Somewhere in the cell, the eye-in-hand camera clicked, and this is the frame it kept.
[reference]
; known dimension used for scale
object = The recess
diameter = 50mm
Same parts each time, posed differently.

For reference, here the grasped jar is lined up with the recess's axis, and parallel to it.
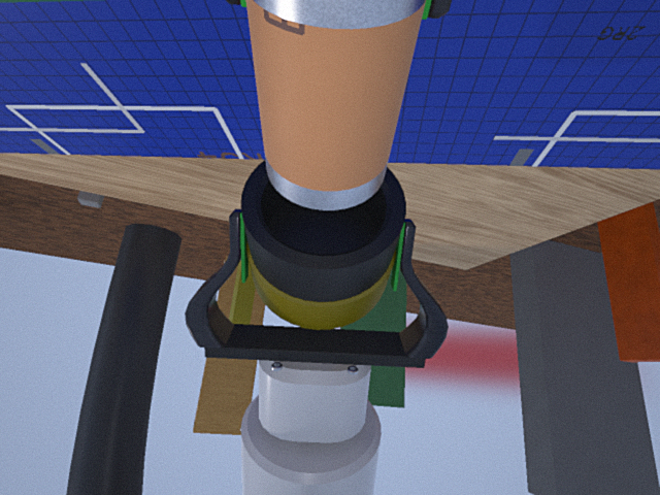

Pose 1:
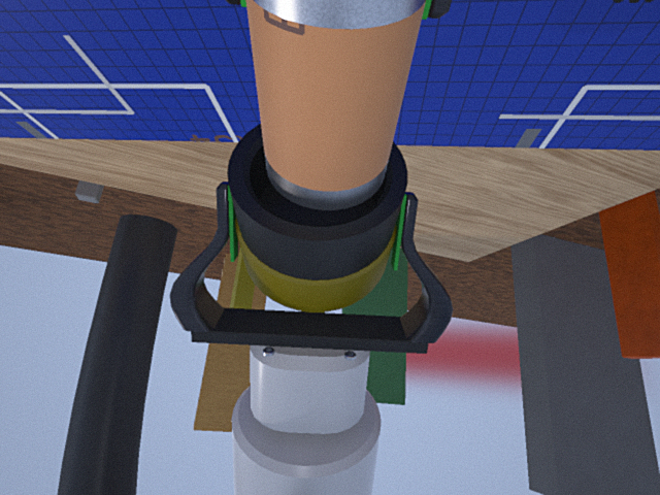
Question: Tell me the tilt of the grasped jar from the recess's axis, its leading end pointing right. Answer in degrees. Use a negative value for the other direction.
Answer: 0
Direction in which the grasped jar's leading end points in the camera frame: [-0.05, 0.56, 0.83]

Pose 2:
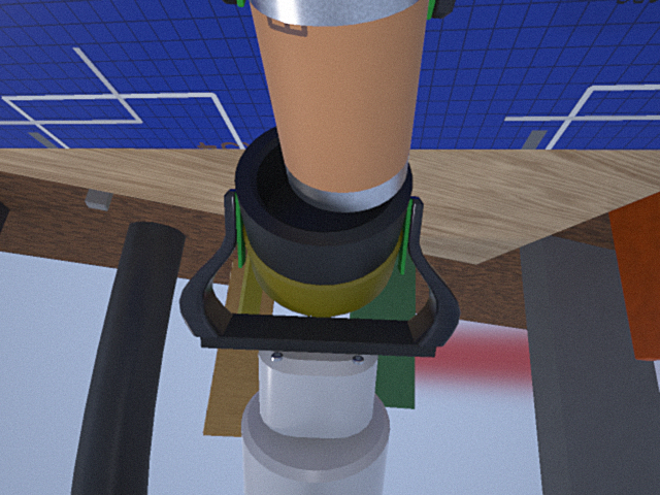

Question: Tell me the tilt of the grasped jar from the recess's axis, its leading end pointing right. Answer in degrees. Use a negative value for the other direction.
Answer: +5
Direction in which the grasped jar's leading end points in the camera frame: [0.07, 0.58, 0.81]

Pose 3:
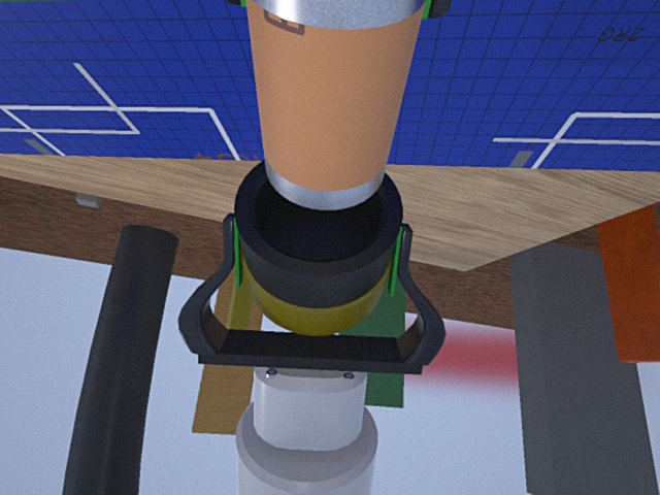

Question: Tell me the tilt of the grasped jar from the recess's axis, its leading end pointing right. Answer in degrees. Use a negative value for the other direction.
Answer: 0
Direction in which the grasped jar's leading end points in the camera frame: [-0.05, 0.55, 0.83]

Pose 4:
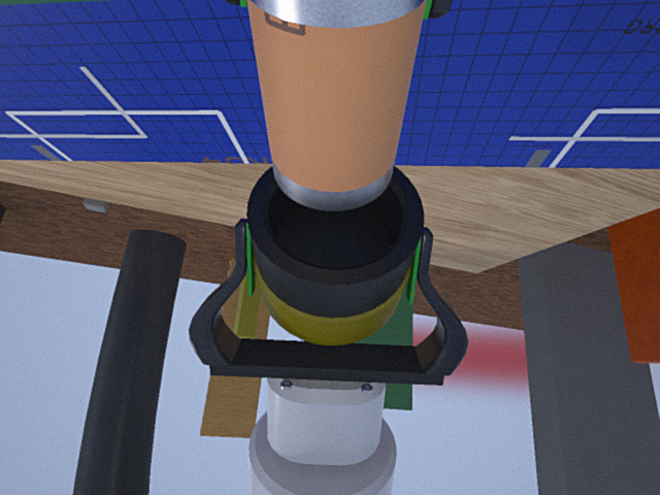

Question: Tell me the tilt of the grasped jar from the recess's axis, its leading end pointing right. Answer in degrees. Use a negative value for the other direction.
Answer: +1
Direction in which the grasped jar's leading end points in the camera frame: [-0.01, 0.56, 0.83]

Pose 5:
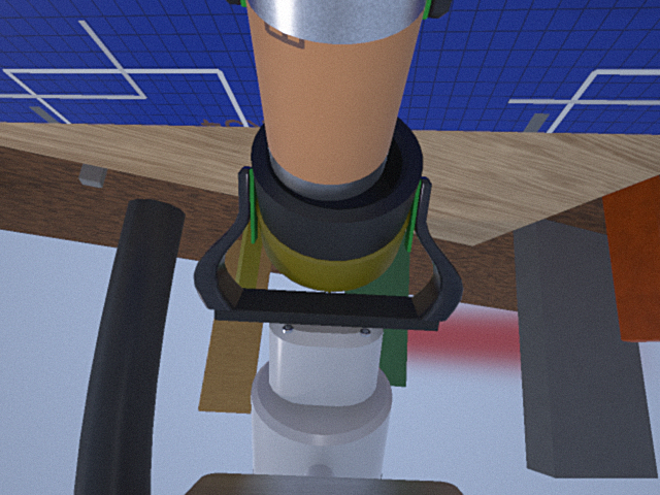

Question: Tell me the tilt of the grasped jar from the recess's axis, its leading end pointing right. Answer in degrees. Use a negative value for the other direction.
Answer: 0
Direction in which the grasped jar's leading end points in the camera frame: [-0.04, 0.45, 0.89]

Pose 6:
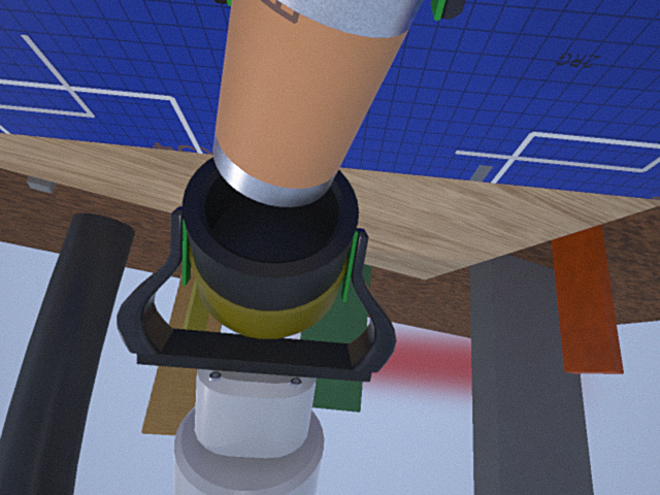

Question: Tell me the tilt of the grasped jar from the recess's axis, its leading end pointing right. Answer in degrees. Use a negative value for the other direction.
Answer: -11
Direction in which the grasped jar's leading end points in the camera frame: [-0.33, 0.54, 0.78]

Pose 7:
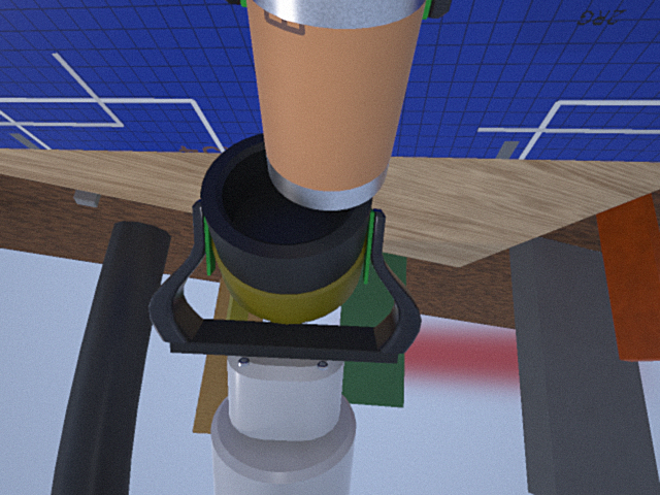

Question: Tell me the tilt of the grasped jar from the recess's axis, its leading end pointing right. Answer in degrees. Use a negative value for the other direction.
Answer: 0
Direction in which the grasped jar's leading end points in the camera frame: [-0.04, 0.56, 0.83]
